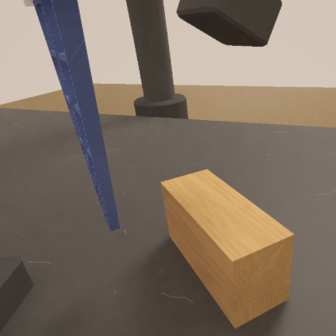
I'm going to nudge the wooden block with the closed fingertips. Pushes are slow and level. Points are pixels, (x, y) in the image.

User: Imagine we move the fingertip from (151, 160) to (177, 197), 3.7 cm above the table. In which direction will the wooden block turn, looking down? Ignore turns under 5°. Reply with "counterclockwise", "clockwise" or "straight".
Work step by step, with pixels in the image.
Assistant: In the image, it goes mostly down.
The center of mass is at (218, 235). Projected to the push's height, it's at (217, 211).
The push's line passes left of the center of mass.
Pushing down, left of the center of mass, turns it counterclockwise.
Answer: counterclockwise
